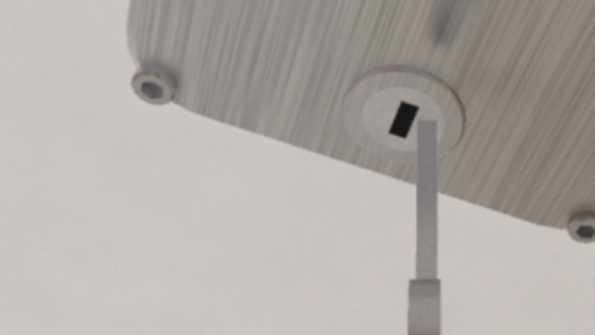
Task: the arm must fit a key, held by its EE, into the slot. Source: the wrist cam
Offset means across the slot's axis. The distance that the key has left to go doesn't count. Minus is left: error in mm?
3.6 mm
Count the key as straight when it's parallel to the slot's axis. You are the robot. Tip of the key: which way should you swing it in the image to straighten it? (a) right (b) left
a
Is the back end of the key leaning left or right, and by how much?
Right, 6°
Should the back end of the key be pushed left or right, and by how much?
Left, 6°
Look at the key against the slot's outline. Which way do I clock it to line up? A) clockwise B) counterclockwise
A
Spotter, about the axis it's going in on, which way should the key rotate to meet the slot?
Clockwise
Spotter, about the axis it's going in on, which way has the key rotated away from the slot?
Counterclockwise
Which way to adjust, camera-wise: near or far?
Far.
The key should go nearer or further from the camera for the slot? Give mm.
Further, 8.0 mm.
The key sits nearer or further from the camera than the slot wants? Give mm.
Nearer, 8.0 mm.
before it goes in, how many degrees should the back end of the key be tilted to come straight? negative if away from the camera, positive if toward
+3°
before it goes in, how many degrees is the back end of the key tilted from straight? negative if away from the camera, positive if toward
-3°
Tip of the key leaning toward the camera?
Yes
